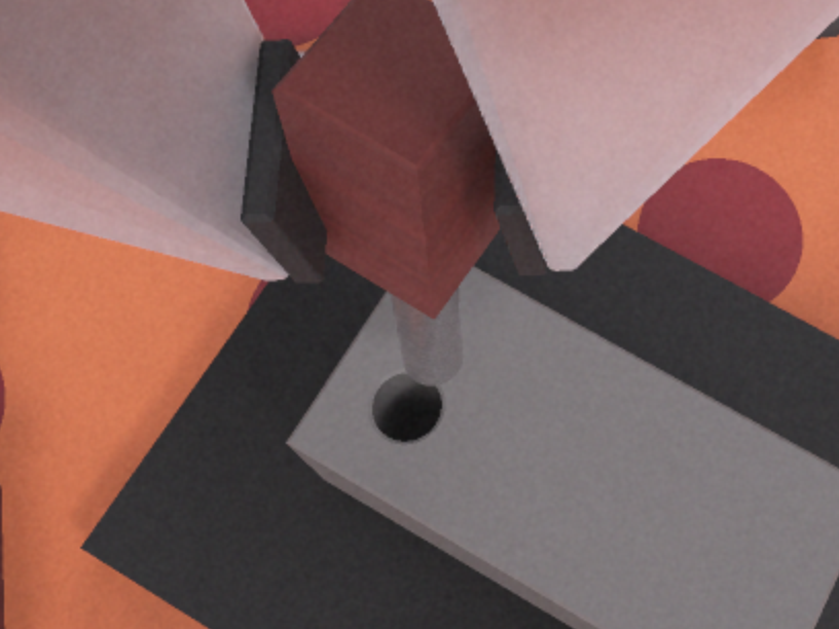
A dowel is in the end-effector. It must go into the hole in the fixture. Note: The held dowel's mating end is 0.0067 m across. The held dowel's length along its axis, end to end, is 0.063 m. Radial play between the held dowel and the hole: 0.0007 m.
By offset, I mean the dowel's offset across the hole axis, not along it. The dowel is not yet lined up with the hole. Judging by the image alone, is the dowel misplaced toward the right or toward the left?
Toward the right

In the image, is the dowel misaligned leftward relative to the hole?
No

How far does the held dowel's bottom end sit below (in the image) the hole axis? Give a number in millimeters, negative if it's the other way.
-3.1

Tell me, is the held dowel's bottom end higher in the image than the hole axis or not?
yes

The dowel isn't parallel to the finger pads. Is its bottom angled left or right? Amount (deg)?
7.5° left

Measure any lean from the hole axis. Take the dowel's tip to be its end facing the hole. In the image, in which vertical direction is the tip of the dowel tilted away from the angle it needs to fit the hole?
Down

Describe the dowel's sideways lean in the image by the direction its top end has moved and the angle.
Right, 3.0°

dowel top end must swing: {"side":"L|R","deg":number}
{"side":"L","deg":3.0}

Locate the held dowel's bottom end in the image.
[433, 356]

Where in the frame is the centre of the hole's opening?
[406, 405]

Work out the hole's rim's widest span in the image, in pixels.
72

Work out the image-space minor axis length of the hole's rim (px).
67

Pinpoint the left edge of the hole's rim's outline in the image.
[371, 405]

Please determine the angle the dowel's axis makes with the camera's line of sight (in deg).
18.7

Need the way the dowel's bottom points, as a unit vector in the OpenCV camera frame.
[-0.10, 0.49, 0.87]

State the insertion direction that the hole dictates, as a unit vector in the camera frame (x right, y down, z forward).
[-0.05, 0.42, 0.91]

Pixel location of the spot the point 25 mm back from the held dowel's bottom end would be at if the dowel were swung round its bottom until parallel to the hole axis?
[406, 289]

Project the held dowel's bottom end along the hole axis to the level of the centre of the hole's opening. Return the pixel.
[442, 380]

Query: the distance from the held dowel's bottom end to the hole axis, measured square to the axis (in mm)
5.0
